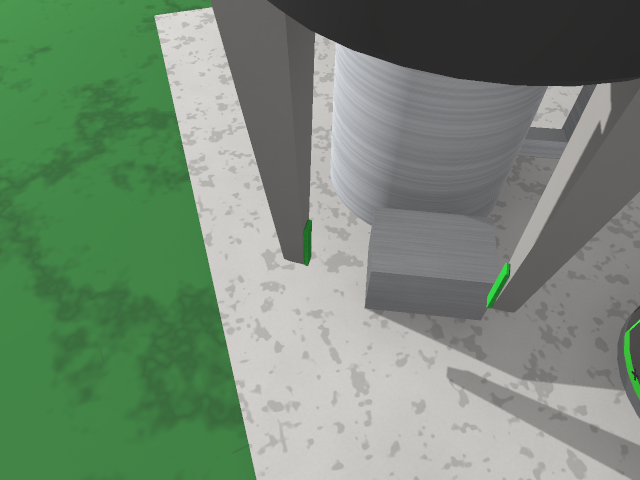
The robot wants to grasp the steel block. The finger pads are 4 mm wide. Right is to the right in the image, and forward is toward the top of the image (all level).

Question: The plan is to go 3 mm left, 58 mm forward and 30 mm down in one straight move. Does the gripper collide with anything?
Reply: Yes.
